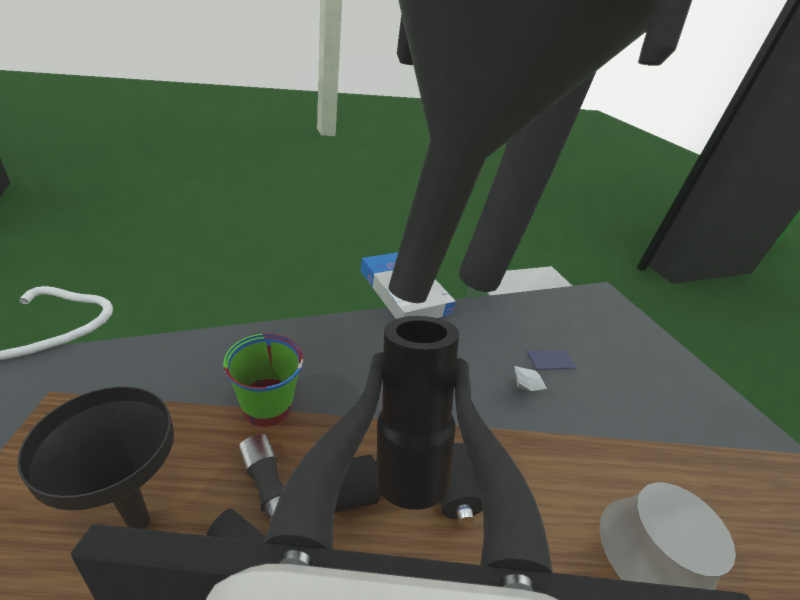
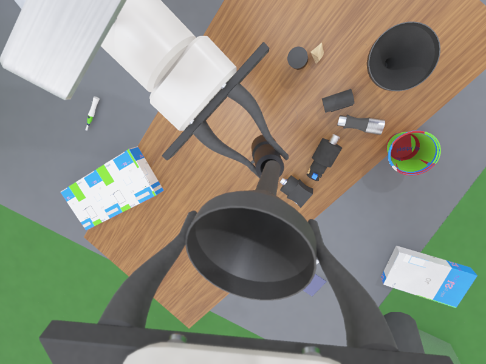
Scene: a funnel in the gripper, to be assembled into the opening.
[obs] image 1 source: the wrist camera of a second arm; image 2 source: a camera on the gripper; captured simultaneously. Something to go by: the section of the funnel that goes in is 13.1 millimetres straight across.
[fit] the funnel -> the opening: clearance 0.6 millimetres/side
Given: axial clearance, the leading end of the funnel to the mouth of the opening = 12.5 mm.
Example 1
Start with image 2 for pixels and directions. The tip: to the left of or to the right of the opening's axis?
Right
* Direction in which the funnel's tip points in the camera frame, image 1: [-0.29, 0.85, 0.43]

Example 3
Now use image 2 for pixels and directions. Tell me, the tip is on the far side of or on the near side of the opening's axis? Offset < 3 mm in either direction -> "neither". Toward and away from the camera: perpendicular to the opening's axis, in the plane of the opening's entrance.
Near side

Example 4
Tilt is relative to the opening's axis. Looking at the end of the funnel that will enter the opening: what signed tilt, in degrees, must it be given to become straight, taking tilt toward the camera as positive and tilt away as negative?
-5°

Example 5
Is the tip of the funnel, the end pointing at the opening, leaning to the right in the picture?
Yes
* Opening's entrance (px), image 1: (421, 331)
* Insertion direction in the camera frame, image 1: [-0.03, 0.93, 0.38]
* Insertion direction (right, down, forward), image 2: [0.00, -0.40, 0.91]
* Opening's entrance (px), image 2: (269, 168)
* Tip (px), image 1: (407, 292)
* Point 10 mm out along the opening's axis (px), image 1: (423, 297)
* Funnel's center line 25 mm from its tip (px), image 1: (439, 201)
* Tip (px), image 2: (272, 167)
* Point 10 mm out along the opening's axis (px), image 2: (271, 173)
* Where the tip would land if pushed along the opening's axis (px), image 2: (270, 161)
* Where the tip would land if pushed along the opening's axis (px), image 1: (405, 335)

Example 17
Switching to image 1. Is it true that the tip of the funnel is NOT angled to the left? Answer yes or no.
no

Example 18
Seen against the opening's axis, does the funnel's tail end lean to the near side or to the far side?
Near side

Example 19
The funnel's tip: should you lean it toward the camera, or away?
toward
